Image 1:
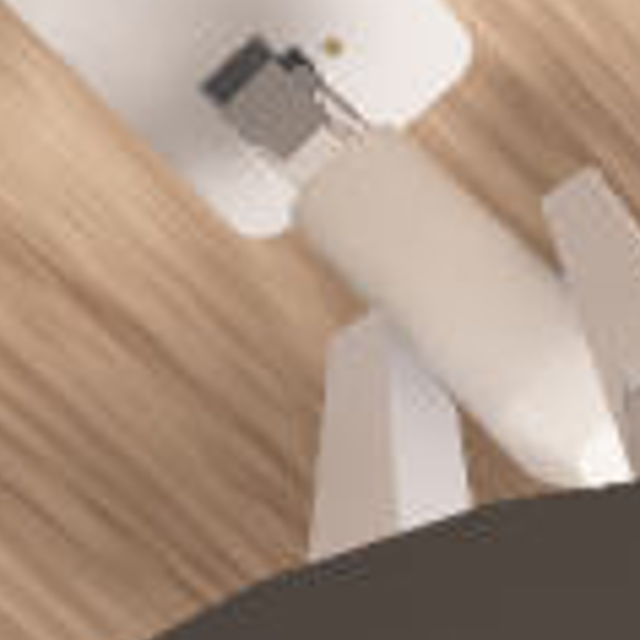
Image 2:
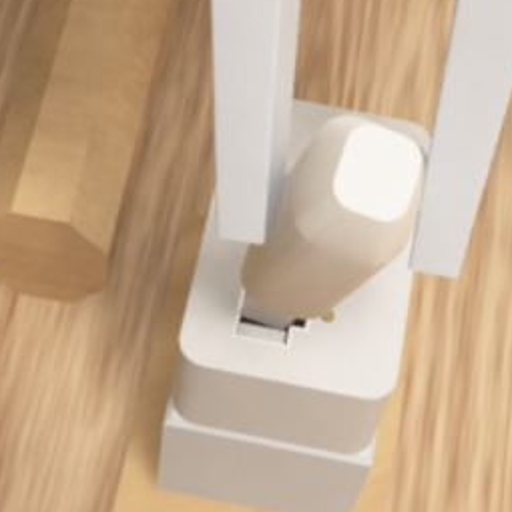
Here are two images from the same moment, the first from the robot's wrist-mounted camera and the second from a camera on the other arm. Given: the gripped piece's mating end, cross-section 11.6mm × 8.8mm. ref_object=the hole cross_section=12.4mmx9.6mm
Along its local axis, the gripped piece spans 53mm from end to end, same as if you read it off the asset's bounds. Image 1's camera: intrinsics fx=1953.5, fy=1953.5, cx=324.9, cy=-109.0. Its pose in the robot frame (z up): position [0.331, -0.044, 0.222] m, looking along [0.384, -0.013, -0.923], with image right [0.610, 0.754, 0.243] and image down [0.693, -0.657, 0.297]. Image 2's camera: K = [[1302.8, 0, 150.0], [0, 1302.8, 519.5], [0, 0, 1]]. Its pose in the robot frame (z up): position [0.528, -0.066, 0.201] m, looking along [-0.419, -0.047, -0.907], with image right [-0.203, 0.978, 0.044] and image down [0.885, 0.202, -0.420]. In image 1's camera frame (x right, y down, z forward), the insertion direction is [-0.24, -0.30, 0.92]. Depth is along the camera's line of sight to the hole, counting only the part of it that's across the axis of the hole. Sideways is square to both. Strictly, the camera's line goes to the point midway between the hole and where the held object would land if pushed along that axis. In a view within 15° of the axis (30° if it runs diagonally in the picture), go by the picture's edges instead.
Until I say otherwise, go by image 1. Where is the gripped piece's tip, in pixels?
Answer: (271, 113)

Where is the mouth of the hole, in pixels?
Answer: (267, 102)

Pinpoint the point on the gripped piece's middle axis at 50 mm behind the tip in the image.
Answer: (603, 428)

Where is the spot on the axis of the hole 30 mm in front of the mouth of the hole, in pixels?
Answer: (342, 240)

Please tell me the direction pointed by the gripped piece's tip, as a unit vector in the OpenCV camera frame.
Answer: [-0.56, -0.43, 0.71]

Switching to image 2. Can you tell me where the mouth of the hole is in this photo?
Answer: (268, 304)

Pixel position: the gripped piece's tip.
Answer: (272, 284)

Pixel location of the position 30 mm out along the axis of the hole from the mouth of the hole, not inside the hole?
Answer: (298, 166)

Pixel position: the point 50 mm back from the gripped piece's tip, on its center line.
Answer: (370, 180)

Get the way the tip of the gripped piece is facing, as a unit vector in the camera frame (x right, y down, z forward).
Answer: [-0.11, 0.04, 0.99]

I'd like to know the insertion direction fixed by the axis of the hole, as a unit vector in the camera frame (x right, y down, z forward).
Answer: [-0.04, 0.42, 0.91]

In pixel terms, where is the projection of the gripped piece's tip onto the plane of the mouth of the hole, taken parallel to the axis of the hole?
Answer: (269, 300)

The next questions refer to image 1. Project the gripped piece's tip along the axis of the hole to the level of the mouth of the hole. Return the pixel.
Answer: (262, 97)

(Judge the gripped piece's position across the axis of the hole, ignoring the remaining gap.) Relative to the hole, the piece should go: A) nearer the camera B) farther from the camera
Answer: B

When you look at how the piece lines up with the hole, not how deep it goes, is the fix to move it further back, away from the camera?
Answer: Yes

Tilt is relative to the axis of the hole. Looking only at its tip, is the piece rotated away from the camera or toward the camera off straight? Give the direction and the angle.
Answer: Toward the camera, 19°

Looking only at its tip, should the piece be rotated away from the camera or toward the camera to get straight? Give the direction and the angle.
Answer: Away from the camera, 19°
